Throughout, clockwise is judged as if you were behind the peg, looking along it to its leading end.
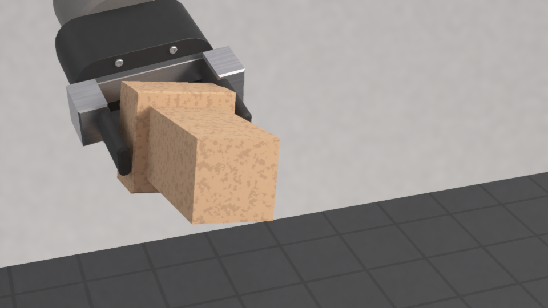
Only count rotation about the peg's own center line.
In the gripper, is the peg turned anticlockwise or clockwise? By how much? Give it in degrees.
Anticlockwise, 15°
